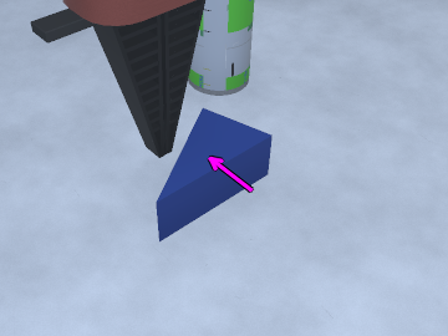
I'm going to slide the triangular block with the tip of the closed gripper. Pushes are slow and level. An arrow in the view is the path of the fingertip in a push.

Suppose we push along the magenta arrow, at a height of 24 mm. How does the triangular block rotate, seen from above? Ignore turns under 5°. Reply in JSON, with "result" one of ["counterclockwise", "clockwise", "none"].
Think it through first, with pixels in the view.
The push goes from (250, 189) to (210, 158).
In the view, it goes mostly left.
The center of mass is at (212, 166). Projected to the push's height, it's at (212, 159).
The push's line passes through the center of mass.
Pushing left, through the center of mass, slides it with almost no turn.
Answer: {"result": "none"}
